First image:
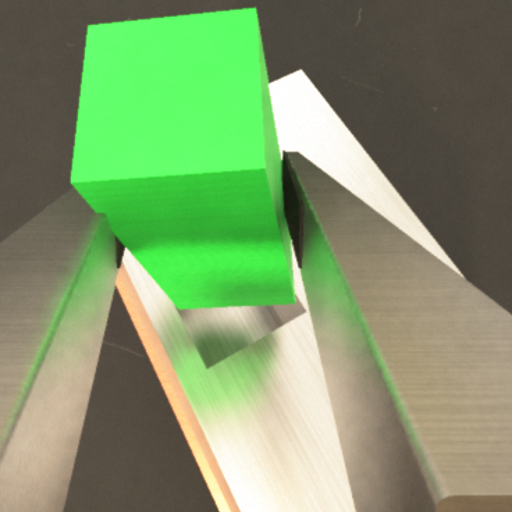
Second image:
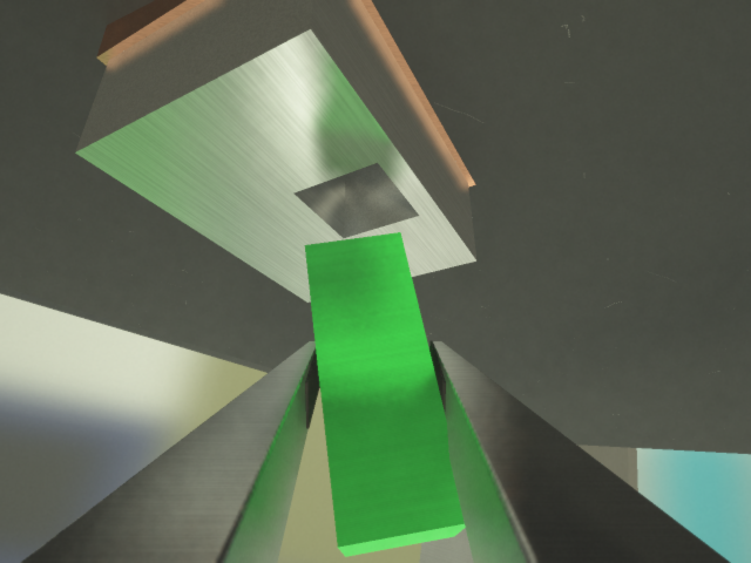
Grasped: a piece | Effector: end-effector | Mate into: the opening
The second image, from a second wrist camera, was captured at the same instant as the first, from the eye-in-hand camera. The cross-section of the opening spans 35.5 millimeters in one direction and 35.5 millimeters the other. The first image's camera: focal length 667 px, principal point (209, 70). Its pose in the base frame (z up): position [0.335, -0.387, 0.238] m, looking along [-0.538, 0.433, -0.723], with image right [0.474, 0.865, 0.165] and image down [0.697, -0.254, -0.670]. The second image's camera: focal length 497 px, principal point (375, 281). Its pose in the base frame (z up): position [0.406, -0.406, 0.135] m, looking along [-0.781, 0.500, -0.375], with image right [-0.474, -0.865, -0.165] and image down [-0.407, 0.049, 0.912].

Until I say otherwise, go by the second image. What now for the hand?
Tilt the piece's tail end 9° to the left and 5° further from the camera, pivoting on its tip. Twist it 28° anticlockwise, as seen from its tail end. Move the piece 3.0 mm nearer to the camera. Then push it straight in.
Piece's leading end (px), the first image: (234, 248)
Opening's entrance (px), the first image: (229, 289)
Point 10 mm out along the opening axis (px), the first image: (230, 277)
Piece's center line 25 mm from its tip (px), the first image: (222, 218)
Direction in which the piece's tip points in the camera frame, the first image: [0.16, 0.53, 0.83]
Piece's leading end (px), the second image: (355, 265)
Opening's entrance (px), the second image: (358, 204)
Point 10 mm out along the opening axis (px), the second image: (358, 226)
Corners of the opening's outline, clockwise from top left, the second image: (293, 193), (377, 162), (419, 215), (343, 238)
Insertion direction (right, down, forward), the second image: [0.00, -0.89, 0.46]
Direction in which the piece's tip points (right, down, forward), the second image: [-0.16, -0.83, 0.53]
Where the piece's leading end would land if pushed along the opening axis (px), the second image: (356, 209)
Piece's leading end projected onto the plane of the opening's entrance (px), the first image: (232, 279)

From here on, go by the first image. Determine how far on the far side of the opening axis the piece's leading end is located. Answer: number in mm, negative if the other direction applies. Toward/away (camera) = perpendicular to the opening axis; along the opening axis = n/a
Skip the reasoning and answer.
+3.0

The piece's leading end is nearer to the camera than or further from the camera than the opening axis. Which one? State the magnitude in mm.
3.0 mm further

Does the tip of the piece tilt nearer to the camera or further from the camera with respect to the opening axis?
Further

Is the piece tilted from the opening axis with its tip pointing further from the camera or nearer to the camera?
Further
